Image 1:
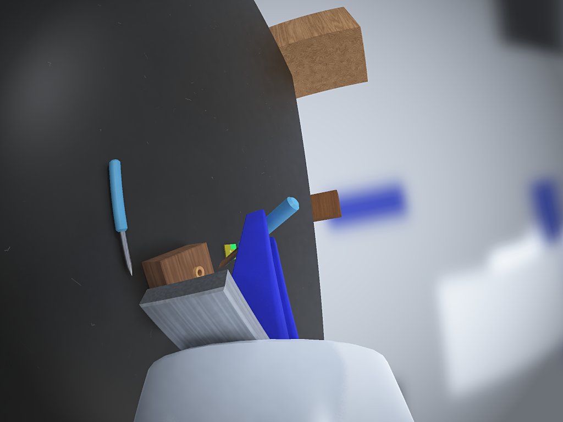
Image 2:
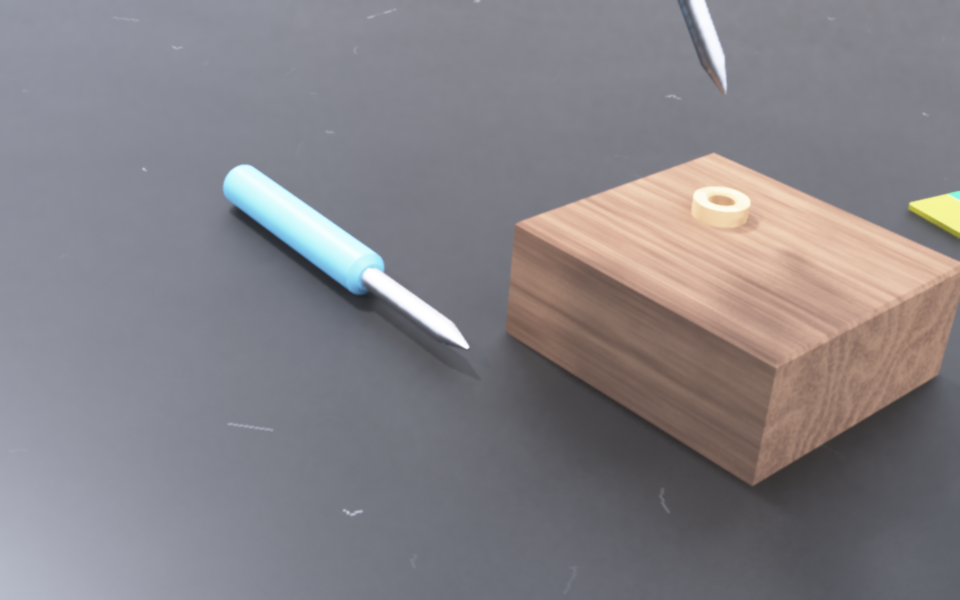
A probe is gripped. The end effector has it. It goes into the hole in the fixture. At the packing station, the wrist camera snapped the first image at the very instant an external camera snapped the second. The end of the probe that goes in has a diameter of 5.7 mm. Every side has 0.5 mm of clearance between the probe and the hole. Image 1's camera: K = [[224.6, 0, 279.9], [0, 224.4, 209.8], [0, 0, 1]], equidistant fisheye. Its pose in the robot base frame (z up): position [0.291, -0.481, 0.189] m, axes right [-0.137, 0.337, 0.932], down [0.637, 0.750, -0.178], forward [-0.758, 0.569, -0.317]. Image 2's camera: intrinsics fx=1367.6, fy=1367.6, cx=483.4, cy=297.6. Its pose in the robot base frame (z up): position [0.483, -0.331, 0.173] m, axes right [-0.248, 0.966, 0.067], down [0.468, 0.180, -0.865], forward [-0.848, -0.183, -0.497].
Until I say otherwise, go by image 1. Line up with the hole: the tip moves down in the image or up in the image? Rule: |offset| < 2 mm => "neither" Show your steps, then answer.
Tip at (218, 268), hole at (200, 272)
Gap along the axis ≈ 25.2 mm
Pushed straight in, it lands at (199, 269)
Its miss has a component of 3.6 px up in the image
Scale that way ≈ 0.97 px/mm
Offset = 3.6 / 0.97 = 3.7 mm
Final answer: down
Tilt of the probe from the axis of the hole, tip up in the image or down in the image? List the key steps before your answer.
Tip at (218, 268)
50 mm back along its center line: (248, 241)
If it were straight, that would be at (265, 264)
The difference has a component of 22.9 px up in the image
At about 1.19 px/mm, that's 22.9 / 1.19 = 19.2 mm
Its tail end leans asin(19.2 / 50) = 23° that way, so its tip points down in the image
Final answer: down
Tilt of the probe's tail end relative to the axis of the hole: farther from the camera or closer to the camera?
closer
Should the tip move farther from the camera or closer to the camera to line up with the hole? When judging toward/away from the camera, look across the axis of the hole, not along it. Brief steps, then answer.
Image 1: tip at (218, 268), hole at (200, 272)
Image 2: tip at (725, 94), hole at (721, 199)
Let g be the gap along the axis, d the offset away from image 1's camera, and s the offset downward in image 1
s ≈ -3.7 mm
In image 1 it looks 18.1 mm out along the axis: 0.76 g + 0.65 d + 0.01 s = 18.1
In image 2 it looks -3.3 mm across the axis (right is positive): 0.8 d + 0.6 s = -3.3
Solving: g = 25.0 mm, d = -1.3 mm
Final answer: farther
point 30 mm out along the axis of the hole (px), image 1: (223, 271)
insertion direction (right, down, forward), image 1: [-0.93, 0.18, 0.32]
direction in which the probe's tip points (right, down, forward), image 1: [-0.66, 0.59, 0.47]
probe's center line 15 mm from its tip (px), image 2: (703, 33)
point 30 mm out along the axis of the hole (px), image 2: (742, 80)
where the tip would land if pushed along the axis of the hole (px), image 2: (708, 193)
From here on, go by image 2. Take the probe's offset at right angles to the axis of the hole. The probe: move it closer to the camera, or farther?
Closer
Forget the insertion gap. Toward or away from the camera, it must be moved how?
Toward the camera
